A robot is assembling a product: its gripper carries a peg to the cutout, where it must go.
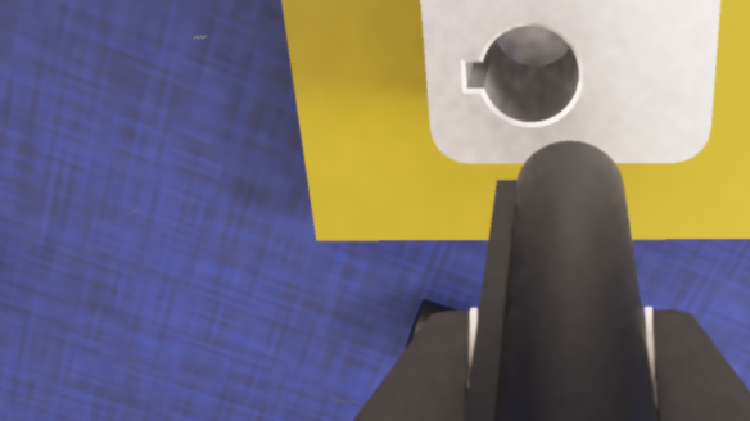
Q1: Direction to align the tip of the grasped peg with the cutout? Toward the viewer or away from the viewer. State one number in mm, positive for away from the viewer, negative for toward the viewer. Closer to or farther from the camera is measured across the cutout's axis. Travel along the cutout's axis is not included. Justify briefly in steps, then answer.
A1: Tip at (569, 192), cutout at (530, 76)
Gap along the axis ≈ 26.8 mm
Pushed straight in, it lands at (568, 129)
Its miss has a component of 51.9 px away from the viewer
Scale that way ≈ 5.96 px/mm
Offset = 51.9 / 5.96 = 8.7 mm
Answer: -8.7

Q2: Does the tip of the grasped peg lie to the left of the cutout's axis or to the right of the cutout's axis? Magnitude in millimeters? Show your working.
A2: Tip at (569, 192), cutout at (530, 76)
Gap along the axis ≈ 26.8 mm
Pushed straight in, it lands at (568, 129)
Its miss has a component of 39.1 px to the right
Scale that way ≈ 6.11 px/mm
Offset = 39.1 / 6.11 = 6.4 mm
Answer: right, 6.4 mm

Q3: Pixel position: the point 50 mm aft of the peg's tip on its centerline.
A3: (574, 392)

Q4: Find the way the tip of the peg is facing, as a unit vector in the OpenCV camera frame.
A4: [-0.02, -0.52, 0.86]

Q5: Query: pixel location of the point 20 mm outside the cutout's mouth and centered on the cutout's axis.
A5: (526, 116)

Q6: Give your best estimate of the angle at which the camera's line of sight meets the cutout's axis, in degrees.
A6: 17°

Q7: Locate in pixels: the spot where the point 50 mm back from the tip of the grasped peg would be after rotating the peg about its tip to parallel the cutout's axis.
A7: (574, 390)

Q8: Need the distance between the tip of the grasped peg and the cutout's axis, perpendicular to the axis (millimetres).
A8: 10.8 mm
